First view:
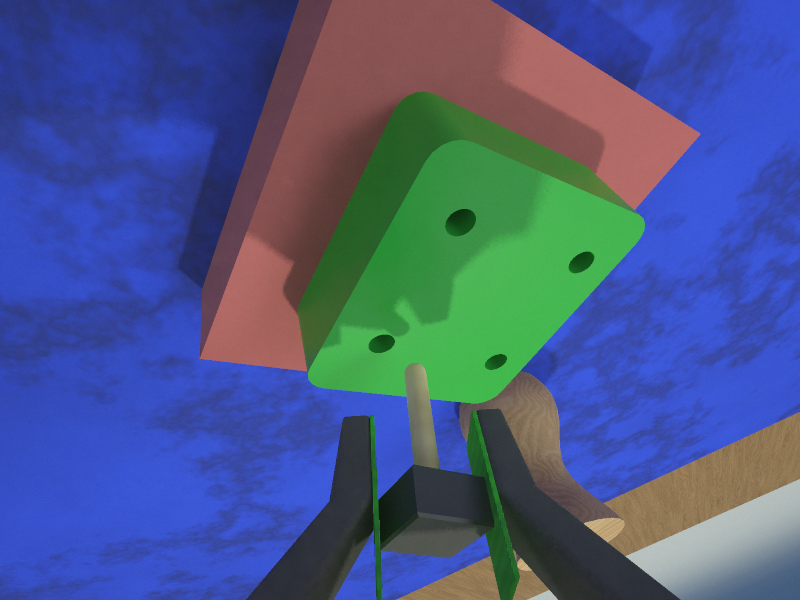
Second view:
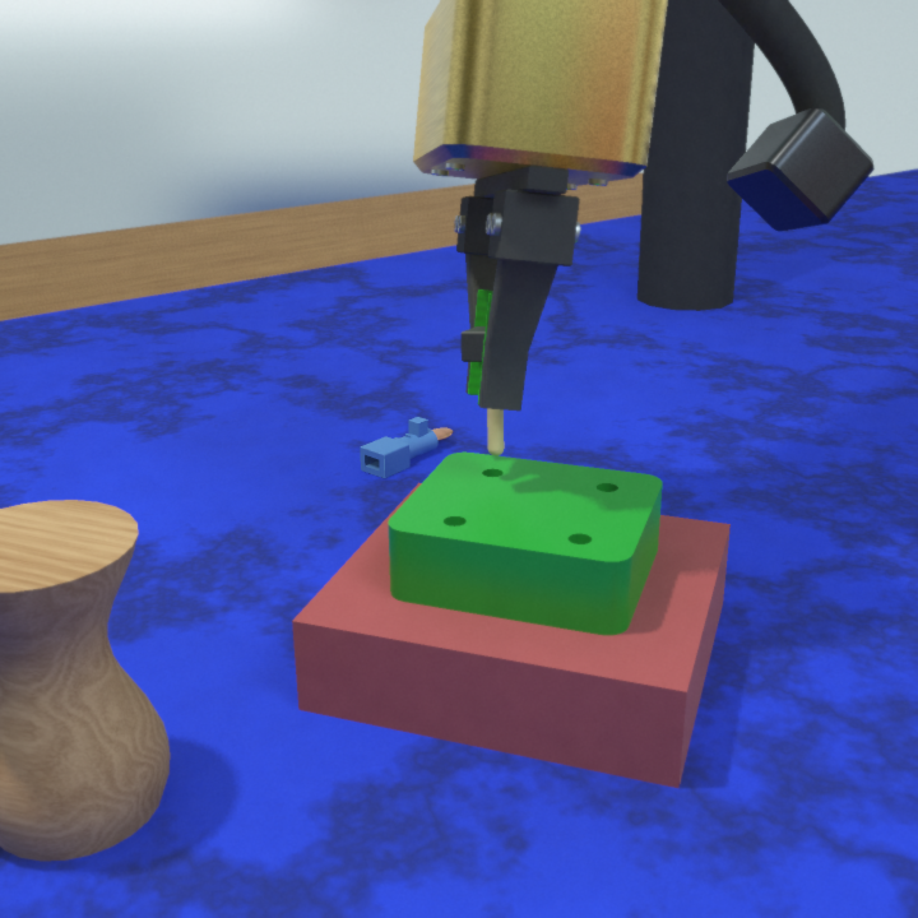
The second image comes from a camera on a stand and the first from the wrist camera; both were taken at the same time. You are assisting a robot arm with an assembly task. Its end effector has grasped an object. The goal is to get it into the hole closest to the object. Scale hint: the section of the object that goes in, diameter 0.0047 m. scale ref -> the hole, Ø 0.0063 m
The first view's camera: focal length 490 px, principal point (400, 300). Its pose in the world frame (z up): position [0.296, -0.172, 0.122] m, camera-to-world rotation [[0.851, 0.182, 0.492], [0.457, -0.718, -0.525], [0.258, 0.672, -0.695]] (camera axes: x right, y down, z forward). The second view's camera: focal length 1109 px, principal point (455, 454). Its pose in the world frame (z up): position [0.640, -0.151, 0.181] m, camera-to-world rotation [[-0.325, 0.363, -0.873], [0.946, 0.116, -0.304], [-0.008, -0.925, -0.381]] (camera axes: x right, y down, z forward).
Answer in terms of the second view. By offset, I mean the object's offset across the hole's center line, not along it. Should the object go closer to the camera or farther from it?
Farther

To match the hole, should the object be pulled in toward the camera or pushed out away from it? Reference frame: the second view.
Pushed out

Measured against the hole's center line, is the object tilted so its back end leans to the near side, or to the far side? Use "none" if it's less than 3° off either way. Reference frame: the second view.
far side

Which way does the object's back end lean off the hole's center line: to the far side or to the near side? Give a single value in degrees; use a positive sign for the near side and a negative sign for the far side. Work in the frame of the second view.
-10.4

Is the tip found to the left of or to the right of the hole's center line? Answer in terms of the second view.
right

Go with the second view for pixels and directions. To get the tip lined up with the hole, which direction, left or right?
left

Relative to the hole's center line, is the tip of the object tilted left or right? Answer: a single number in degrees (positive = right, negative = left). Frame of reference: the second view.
1.4

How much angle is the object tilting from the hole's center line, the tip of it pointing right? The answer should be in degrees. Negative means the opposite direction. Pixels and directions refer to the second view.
1.4
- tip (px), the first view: (414, 365)
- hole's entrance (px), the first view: (381, 343)
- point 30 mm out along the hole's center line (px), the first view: (418, 462)
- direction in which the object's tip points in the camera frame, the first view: [-0.08, -0.69, 0.72]
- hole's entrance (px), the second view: (492, 472)
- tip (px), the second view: (496, 455)
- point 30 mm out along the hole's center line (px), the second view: (493, 377)
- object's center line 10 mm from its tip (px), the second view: (495, 421)
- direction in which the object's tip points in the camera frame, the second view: [0.03, 0.98, 0.21]
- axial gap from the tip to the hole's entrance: 7.8 mm
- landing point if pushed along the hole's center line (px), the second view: (495, 480)
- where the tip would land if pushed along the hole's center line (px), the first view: (404, 339)

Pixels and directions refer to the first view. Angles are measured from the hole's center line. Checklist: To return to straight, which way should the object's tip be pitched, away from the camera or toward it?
The tip should be pitched 2.8° toward the camera.

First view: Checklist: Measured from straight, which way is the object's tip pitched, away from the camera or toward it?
The tip is pitched 2.8° away from the camera.
